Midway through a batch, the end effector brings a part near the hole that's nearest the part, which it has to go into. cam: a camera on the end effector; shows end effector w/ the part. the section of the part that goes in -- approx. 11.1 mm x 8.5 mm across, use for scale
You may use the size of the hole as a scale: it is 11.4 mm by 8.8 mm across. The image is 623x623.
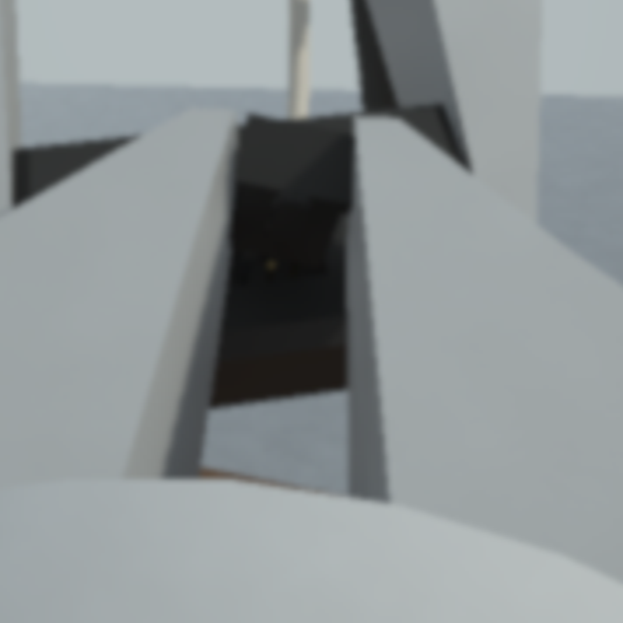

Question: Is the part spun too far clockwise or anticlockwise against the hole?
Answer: clockwise
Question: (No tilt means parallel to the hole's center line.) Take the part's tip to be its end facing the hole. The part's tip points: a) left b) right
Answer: a
